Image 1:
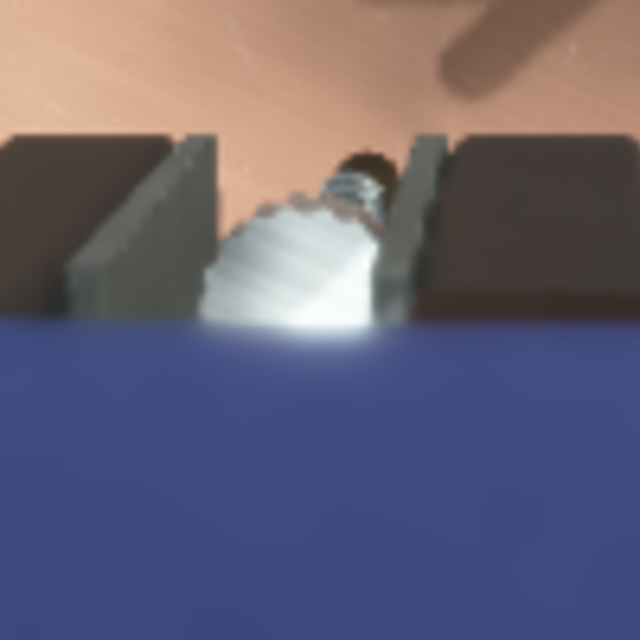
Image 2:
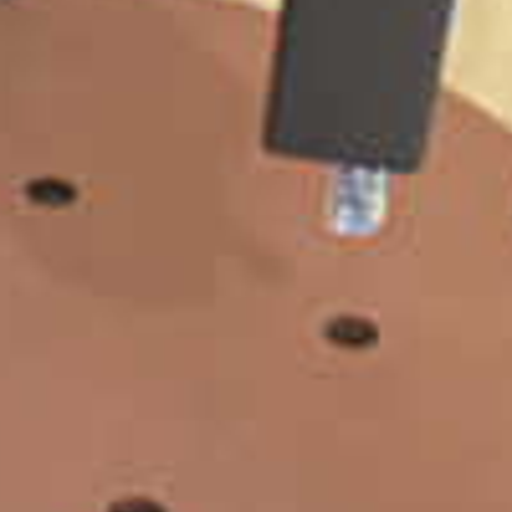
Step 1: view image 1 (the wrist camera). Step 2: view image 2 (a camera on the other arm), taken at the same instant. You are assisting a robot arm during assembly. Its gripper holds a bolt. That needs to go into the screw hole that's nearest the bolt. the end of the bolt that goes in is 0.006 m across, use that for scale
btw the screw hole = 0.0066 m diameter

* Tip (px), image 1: (349, 205)
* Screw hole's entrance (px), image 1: (367, 187)
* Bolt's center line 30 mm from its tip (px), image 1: (305, 310)
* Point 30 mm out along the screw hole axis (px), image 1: (331, 278)
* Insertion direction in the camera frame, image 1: [0.00, -0.19, 0.98]
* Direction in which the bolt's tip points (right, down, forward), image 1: [0.00, -0.19, 0.98]
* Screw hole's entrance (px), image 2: (350, 332)
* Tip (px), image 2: (353, 221)
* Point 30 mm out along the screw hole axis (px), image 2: (392, 111)
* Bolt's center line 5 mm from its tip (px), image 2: (359, 184)
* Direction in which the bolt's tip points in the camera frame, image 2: [-0.03, 0.72, 0.69]
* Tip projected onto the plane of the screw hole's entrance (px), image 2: (333, 329)
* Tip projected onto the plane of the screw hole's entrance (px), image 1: (366, 165)
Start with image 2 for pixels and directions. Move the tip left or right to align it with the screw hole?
Right
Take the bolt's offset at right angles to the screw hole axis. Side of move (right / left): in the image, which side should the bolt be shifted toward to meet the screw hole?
Right
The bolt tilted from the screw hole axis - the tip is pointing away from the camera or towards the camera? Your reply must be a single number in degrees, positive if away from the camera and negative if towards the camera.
0
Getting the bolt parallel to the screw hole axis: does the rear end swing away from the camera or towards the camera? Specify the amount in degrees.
0°
